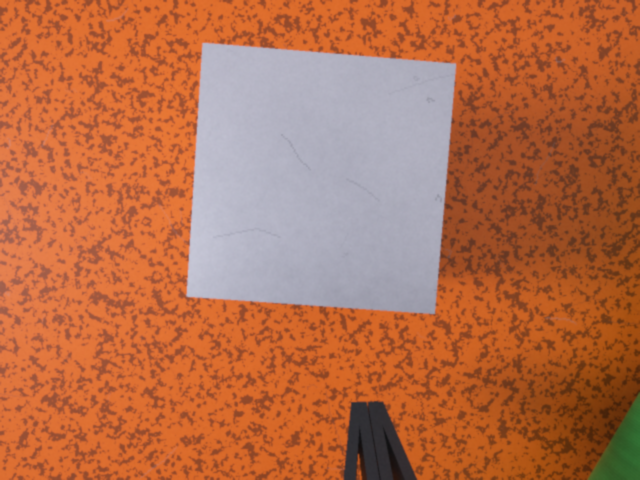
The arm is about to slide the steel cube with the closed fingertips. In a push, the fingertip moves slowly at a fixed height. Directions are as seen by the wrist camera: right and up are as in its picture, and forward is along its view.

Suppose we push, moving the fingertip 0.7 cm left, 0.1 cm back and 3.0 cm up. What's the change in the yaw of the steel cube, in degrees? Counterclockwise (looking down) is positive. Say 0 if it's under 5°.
0

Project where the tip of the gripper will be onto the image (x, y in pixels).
(331, 261)

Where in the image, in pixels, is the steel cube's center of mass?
(318, 190)

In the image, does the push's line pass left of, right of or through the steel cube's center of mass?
Through it

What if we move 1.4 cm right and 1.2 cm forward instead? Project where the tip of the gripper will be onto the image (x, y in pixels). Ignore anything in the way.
(424, 393)
